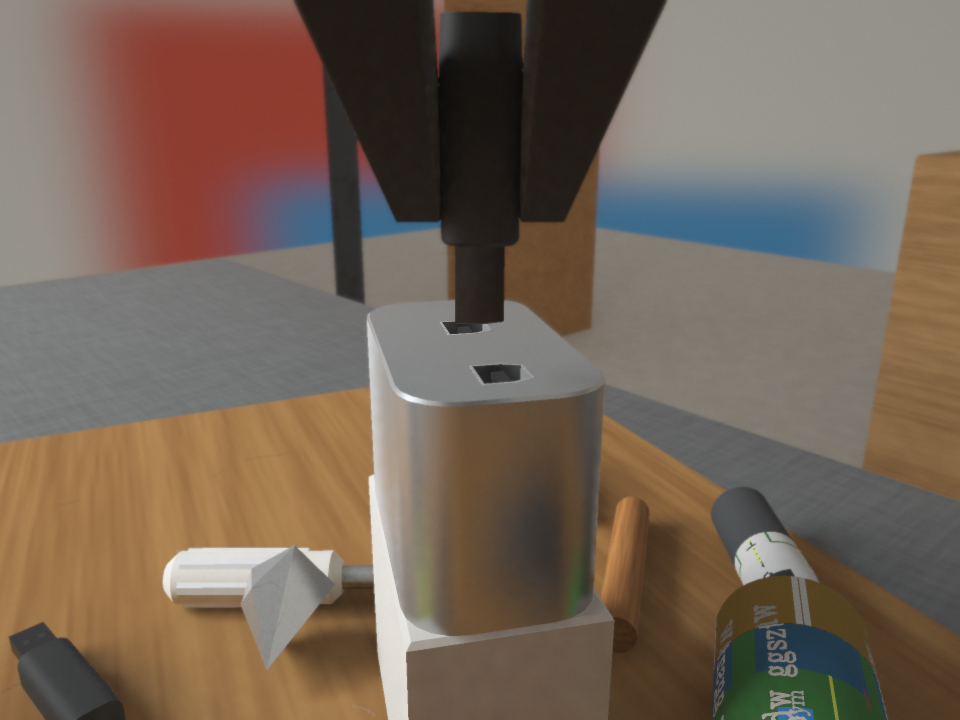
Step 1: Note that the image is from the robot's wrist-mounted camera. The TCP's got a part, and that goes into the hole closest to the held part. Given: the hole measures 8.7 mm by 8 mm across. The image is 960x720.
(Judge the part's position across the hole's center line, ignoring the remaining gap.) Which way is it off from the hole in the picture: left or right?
Left
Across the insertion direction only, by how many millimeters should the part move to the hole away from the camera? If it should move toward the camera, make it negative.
+3.2 mm
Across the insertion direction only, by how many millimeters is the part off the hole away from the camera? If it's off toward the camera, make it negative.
-3.2 mm
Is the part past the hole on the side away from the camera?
No
